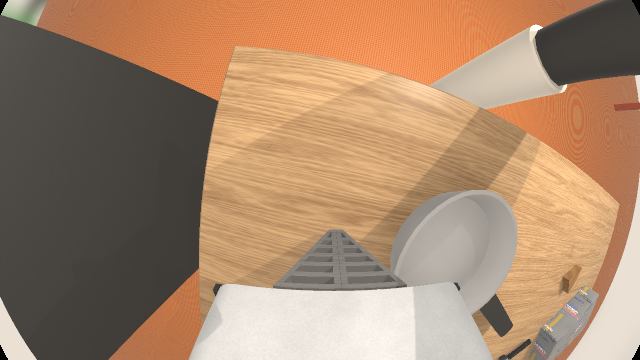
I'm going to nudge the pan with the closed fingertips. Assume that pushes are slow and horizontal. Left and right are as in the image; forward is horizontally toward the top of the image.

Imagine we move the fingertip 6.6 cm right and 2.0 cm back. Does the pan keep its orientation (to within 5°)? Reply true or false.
true

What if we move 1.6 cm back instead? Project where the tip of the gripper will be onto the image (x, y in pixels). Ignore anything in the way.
(335, 253)

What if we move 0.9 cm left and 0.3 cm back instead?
(324, 238)

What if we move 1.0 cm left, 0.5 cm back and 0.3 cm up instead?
(322, 242)

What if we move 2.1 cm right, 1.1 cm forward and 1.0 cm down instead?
(361, 216)
